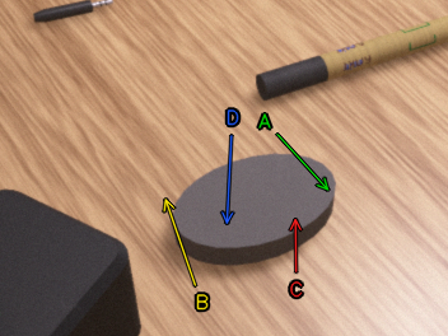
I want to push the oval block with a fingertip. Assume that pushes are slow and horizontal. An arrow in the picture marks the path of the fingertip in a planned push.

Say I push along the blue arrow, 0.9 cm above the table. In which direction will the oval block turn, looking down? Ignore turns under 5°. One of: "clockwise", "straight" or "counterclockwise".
counterclockwise
